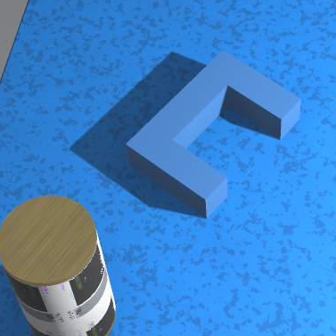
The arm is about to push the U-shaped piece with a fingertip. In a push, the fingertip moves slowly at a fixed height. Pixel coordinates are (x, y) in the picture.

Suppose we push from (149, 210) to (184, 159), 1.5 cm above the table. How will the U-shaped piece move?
It slides along with almost no turn.
